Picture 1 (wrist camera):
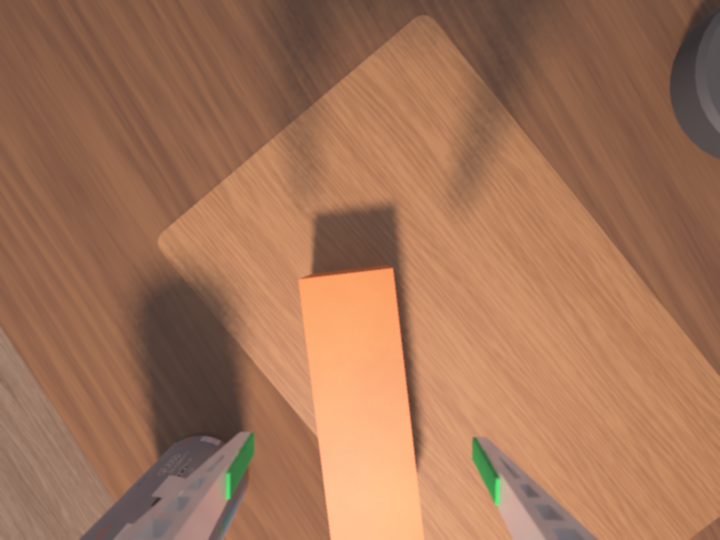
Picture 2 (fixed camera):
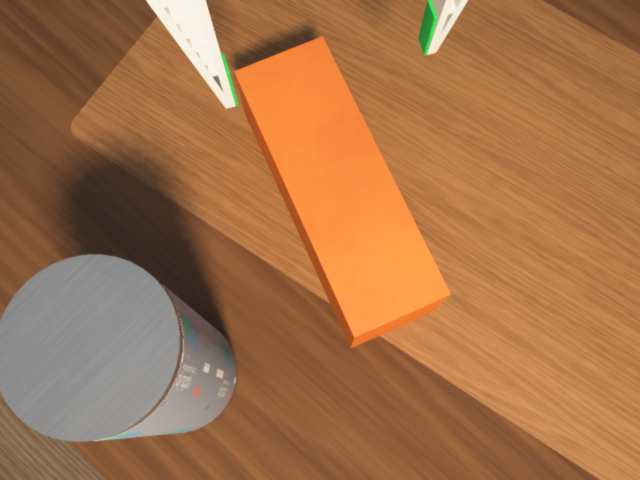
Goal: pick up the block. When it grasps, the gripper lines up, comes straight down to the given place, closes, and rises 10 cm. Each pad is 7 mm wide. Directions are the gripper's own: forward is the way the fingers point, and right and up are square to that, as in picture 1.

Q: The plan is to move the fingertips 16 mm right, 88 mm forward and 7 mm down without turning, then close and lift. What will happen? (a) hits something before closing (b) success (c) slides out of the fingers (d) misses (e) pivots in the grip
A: a
